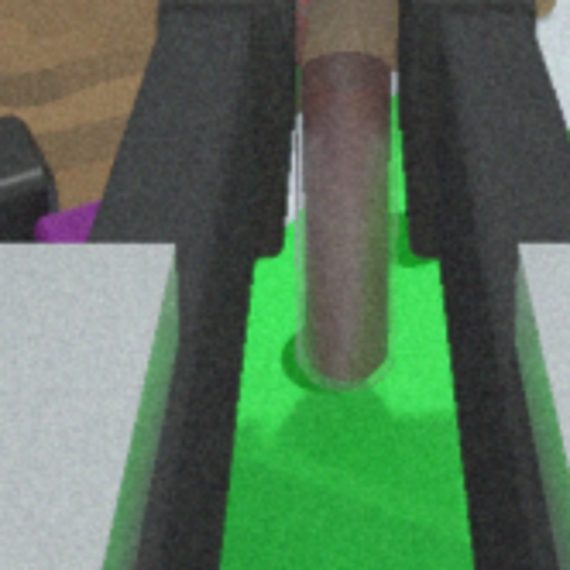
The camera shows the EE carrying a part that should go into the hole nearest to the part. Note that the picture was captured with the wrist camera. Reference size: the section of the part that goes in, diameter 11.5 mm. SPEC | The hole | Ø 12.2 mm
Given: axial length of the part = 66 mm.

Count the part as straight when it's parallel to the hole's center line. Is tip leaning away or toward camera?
toward
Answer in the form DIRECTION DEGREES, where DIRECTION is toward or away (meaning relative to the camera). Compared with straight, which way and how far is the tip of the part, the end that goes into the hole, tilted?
toward 5
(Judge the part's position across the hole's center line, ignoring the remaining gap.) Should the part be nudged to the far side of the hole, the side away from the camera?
Yes
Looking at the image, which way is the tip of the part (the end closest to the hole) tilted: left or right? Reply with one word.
left
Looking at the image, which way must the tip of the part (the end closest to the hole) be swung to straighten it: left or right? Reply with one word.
right
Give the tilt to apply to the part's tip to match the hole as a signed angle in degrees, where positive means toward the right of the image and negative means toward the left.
+3°
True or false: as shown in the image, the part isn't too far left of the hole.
True
